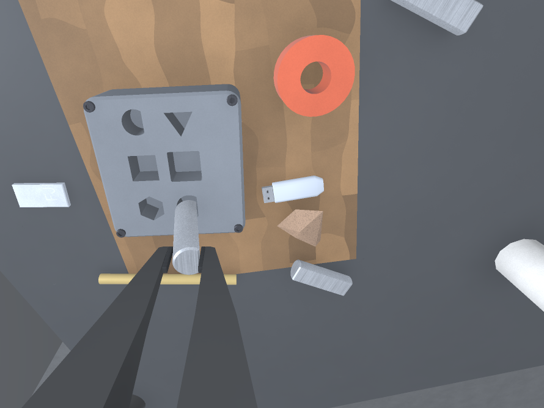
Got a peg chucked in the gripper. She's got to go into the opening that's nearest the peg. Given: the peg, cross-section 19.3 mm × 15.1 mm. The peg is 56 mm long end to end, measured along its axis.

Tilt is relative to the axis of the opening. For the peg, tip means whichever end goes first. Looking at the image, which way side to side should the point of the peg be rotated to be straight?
Right
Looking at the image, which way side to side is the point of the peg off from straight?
Left
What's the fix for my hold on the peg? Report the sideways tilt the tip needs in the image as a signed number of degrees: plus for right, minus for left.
8°
